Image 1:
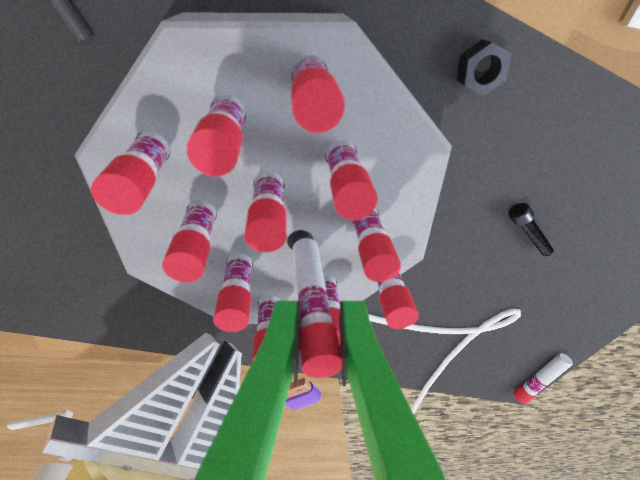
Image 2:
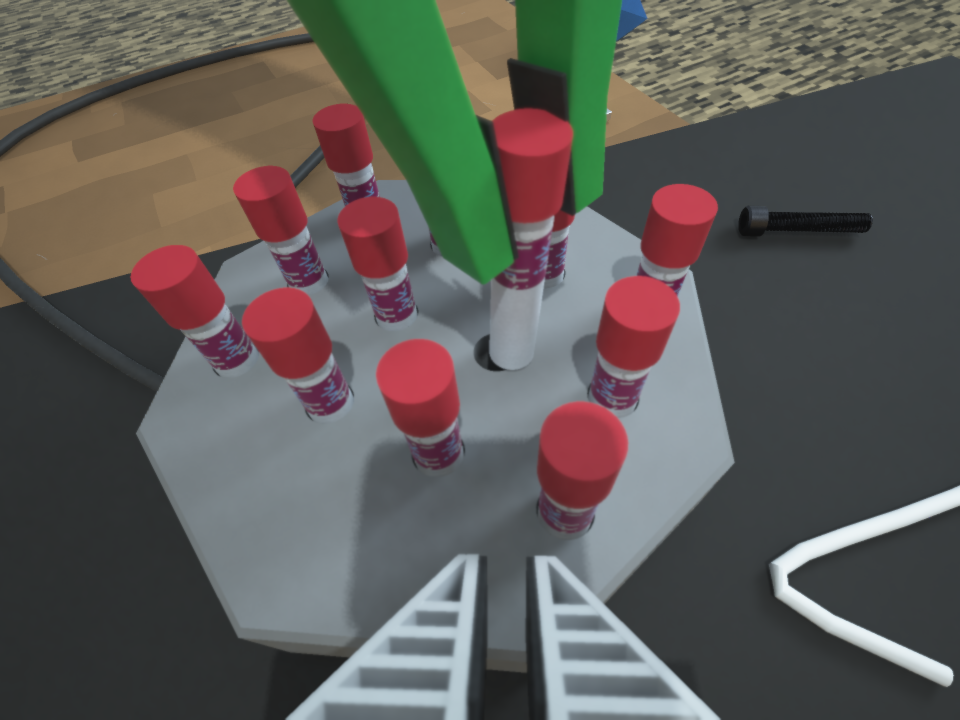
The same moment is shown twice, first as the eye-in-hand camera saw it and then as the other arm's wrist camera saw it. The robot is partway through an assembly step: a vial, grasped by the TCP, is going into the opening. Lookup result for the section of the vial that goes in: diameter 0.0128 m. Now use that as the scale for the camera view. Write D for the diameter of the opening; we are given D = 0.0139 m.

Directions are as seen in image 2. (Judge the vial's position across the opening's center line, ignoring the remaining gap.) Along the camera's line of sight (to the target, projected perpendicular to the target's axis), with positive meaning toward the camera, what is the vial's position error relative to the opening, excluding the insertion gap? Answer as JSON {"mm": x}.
{"mm": 1.1}
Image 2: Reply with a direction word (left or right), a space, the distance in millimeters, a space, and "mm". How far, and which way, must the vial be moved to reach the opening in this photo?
left 4.2 mm
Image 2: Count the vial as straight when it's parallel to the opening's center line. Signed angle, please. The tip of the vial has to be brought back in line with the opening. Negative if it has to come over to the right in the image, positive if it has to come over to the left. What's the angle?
-3°
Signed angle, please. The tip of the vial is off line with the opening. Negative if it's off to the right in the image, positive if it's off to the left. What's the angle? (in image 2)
3°
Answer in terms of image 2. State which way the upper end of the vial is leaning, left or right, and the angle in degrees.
Right, 3 degrees
